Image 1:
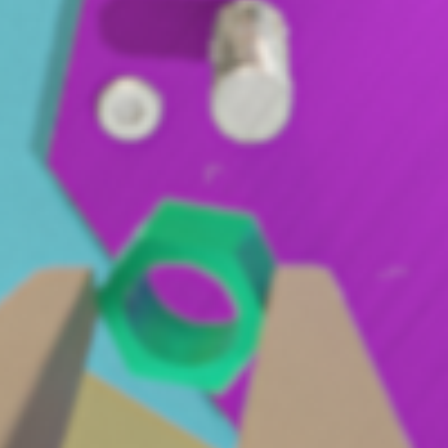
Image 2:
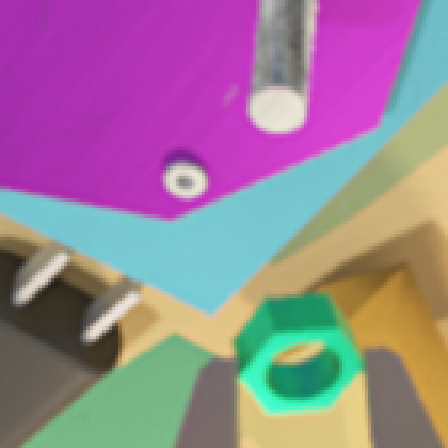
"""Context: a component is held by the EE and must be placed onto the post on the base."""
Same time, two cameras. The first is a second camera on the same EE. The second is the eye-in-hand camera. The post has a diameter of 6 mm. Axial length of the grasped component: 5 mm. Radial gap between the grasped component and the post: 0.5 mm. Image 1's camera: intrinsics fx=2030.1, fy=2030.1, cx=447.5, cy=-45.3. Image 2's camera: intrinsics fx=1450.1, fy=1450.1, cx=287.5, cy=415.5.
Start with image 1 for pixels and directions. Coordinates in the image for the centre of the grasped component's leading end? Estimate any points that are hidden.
(203, 273)
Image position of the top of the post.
(251, 106)
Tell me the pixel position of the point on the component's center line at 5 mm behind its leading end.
(181, 314)
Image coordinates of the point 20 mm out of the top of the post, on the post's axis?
(254, 208)
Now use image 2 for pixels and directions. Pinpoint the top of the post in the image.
(277, 110)
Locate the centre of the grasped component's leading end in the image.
(292, 333)
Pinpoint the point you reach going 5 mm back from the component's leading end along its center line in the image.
(303, 372)
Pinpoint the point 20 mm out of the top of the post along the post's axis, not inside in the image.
(264, 251)
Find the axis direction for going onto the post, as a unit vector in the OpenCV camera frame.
[0.06, -0.78, 0.62]
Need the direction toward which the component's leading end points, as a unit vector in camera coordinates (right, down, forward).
[-0.19, -0.71, 0.68]
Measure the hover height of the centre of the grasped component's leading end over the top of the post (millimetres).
30.0 mm
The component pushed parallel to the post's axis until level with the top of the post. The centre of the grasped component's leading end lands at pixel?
(308, 110)
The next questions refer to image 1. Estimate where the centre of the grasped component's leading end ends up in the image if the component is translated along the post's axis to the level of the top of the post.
(209, 107)
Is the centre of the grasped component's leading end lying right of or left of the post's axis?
Left
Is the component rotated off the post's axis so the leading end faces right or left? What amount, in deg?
Right, 14°
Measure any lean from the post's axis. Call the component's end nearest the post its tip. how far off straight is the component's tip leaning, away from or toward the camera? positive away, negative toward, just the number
-5°
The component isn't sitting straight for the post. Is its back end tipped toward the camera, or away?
Away
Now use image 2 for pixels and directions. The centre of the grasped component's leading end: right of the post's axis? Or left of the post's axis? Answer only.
Right
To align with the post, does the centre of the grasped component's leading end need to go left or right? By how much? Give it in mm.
Left, 3.2 mm
